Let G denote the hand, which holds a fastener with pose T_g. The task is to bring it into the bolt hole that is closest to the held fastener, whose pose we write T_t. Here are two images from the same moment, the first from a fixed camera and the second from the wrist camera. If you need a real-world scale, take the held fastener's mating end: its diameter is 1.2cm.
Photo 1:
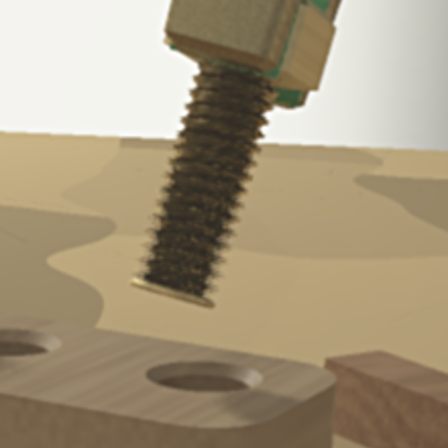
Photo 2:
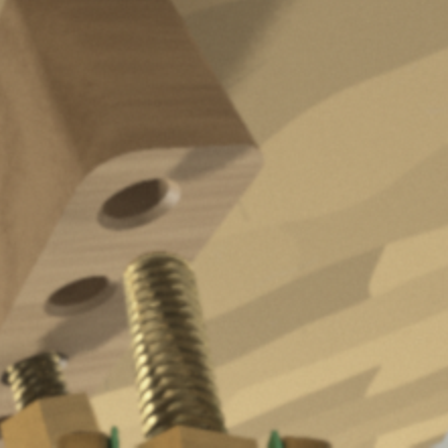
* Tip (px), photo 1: [171, 297]
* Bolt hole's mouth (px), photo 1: [204, 376]
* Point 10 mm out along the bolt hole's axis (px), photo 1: [207, 301]
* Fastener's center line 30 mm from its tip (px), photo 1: [237, 78]
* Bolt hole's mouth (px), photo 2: [139, 205]
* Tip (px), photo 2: [158, 273]
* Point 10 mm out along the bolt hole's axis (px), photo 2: [162, 257]
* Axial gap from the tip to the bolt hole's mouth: 1.0 cm
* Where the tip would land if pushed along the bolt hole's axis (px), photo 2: [135, 220]
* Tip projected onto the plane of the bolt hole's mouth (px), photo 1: [168, 372]
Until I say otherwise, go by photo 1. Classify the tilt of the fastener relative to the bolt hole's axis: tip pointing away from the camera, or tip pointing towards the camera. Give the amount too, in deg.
Towards, 14°
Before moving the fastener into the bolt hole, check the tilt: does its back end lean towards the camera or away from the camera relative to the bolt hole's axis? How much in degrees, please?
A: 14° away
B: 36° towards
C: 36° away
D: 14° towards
A
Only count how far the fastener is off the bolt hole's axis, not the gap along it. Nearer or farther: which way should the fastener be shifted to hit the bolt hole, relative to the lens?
Nearer
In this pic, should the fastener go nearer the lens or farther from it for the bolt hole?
Nearer
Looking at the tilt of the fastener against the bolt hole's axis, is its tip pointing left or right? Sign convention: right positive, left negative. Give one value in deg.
-14
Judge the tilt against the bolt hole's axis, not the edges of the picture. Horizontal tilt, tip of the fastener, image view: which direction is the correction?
Right
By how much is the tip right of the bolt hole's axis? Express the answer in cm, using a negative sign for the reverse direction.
-0.5
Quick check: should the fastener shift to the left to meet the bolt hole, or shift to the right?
It should shift to the right.
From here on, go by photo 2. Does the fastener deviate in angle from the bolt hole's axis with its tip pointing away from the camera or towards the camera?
Away
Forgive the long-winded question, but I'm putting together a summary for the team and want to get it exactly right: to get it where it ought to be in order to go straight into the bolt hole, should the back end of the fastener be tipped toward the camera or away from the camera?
Away
